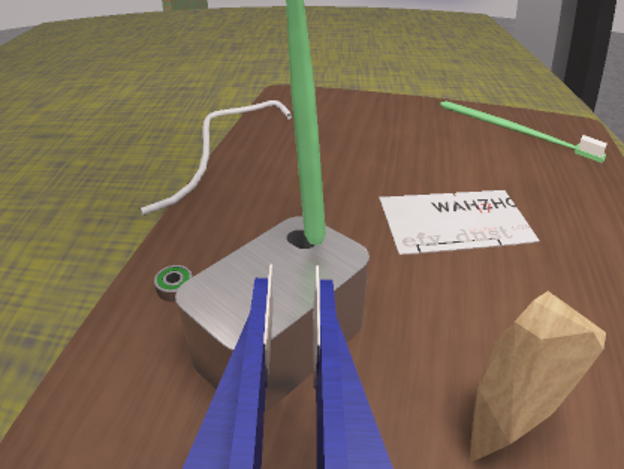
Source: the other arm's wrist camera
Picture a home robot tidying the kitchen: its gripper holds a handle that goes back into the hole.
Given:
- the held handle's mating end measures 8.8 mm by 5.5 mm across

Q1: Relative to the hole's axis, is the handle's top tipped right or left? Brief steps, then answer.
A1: Bottom at (315, 242)
50 mm back along its center line: (305, 121)
If it were straight, that would be at (315, 130)
The difference has a component of 10.1 px left
At about 2.8 px/mm, that's 10.1 / 2.8 = 3.6 mm
Its top leans asin(3.6 / 50) = 4° that way, so its bottom points right
So: left
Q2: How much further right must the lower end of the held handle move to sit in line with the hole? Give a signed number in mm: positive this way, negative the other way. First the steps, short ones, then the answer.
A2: Bottom at (315, 242), hole at (301, 239)
Gap along the axis ≈ 4.0 mm
Pushed straight in, it lands at (315, 250)
Its miss has a component of 13.8 px right
Scale that way ≈ 2.42 px/mm
Offset = 13.8 / 2.42 = 5.7 mm
So: -5.7
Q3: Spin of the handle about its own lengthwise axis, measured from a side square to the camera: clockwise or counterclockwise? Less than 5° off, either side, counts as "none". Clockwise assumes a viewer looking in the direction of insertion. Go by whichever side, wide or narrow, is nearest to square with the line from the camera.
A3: clockwise
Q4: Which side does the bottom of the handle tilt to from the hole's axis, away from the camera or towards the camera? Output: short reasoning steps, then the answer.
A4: If it were straight, the handle would be seen about 51° from end-on
It's seen about 62° from end-on
Its top leans 62 - 51 = 11° away from the camera, so its bottom points towards the camera
So: towards
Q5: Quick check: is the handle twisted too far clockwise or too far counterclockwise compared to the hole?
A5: counterclockwise
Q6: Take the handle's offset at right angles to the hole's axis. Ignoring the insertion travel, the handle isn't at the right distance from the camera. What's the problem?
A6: It's too close to the camera.
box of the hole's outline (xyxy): [286, 229, 317, 248]
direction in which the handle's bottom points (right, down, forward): [0.09, 0.93, 0.36]
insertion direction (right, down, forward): [0.02, 0.84, 0.54]
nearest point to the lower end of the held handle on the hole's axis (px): (301, 231)
